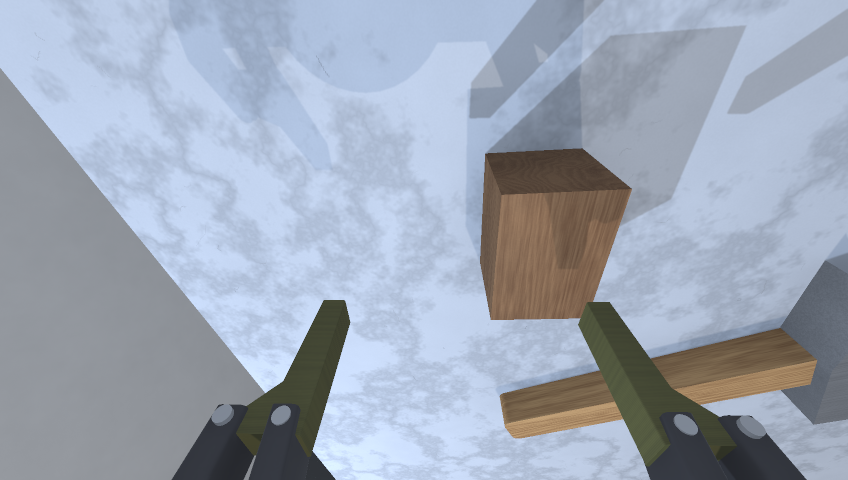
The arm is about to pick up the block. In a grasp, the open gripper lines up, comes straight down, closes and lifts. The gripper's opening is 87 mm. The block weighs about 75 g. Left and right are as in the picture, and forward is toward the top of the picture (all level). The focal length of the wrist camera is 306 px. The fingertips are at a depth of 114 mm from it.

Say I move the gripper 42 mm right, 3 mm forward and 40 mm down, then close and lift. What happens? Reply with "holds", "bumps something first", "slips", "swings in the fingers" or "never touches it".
holds

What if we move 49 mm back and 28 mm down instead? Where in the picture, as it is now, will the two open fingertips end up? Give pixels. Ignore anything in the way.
(372, 335) and (534, 337)

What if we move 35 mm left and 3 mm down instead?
(259, 304) and (484, 306)

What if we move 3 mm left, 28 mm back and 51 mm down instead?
(372, 277) and (526, 278)

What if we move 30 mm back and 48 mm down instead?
(375, 283) and (532, 284)
